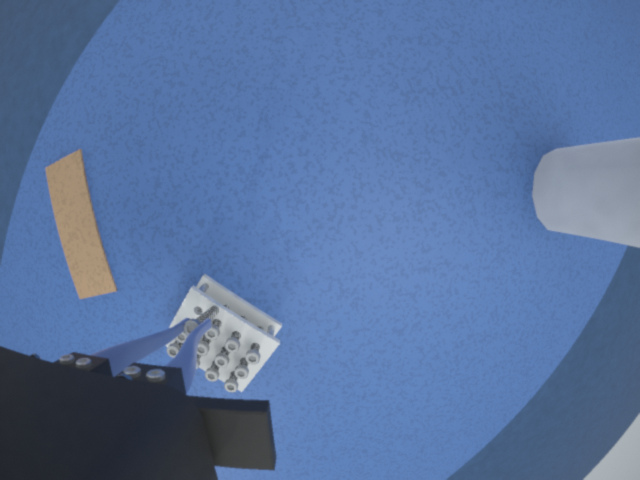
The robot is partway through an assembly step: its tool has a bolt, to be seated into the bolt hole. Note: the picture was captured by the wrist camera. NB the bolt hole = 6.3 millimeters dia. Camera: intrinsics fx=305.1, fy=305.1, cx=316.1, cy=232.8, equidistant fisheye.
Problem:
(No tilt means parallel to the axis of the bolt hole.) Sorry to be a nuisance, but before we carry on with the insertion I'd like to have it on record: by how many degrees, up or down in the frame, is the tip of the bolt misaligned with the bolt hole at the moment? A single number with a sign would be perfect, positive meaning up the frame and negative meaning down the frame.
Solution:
-9°
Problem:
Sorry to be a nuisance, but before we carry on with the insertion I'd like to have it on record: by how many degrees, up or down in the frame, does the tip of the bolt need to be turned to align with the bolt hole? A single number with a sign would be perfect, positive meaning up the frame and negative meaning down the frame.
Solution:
+9°
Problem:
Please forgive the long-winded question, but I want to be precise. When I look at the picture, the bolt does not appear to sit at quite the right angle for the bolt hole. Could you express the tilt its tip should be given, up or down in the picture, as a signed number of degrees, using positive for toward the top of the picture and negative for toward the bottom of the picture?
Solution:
+9°
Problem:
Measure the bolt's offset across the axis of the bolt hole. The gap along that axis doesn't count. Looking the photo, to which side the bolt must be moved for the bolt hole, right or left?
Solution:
Left
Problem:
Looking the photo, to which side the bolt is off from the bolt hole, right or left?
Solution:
Right
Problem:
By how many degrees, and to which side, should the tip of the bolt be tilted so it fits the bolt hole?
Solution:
2° to the left
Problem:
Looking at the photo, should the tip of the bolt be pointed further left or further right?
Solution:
It should be pointed further left.
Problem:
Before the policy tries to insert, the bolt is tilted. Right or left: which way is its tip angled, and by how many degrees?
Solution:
Right, 2 degrees
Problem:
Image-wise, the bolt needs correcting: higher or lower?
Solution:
Lower
